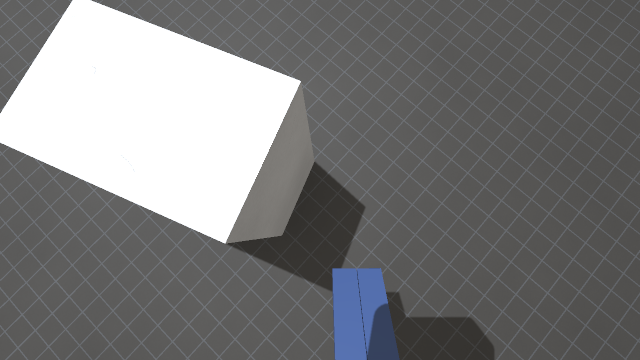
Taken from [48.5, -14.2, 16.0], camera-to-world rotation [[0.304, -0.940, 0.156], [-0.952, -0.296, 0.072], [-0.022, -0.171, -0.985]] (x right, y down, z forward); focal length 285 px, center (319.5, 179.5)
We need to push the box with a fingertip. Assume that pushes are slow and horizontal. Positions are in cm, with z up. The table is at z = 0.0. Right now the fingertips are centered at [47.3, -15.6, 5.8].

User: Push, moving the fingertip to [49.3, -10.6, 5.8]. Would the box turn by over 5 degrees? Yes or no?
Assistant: No

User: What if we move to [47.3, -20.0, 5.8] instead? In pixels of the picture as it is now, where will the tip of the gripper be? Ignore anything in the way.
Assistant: [484, 319]

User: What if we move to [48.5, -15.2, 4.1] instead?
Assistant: [351, 239]

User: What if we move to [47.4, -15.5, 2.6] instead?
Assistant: [347, 262]

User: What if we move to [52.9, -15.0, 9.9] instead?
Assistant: [418, 58]
